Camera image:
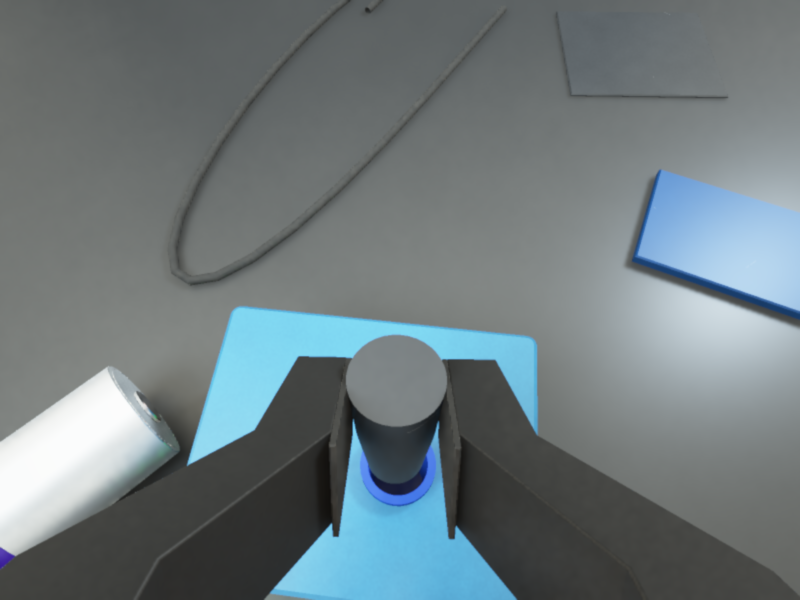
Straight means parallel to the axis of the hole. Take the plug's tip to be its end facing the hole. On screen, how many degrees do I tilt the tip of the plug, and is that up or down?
7.5°, up
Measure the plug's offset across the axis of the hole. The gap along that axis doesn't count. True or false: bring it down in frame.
False
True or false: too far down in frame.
True
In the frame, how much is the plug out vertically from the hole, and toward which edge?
3 mm, toward the bottom edge
